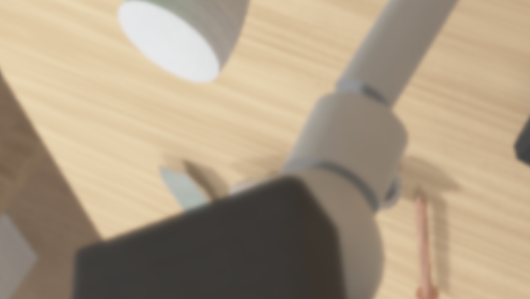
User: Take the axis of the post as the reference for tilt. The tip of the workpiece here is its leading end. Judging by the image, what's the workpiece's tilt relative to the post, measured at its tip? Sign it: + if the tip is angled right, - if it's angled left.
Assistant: -5°
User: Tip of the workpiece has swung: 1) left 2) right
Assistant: 1
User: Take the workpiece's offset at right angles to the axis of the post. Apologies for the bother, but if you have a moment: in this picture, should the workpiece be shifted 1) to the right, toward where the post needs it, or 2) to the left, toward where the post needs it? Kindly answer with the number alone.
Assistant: 2
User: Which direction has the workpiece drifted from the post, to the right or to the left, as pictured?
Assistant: It has drifted to the right.
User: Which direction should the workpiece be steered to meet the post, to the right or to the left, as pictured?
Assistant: It should be steered to the left.
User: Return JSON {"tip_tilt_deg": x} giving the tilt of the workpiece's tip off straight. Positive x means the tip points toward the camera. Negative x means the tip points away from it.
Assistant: {"tip_tilt_deg": -7}
